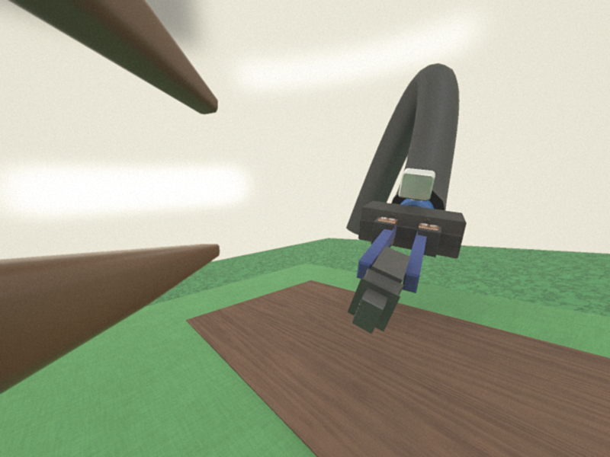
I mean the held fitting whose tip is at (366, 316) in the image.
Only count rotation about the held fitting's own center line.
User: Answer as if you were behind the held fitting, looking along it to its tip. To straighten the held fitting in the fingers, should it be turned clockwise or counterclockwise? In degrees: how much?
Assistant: 13° clockwise

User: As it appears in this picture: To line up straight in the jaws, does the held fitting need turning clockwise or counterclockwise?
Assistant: counterclockwise

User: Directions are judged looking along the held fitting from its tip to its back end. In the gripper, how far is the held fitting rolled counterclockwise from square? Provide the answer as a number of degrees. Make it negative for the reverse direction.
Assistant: -13

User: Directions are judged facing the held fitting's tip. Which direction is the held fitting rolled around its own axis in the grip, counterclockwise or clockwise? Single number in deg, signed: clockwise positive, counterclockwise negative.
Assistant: 13
